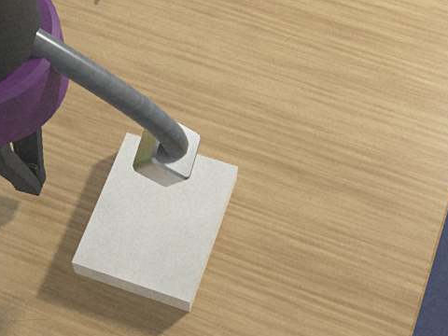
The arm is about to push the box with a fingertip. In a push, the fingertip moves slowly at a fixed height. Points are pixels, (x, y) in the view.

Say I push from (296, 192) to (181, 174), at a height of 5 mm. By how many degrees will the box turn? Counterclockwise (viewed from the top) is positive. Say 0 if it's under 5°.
29
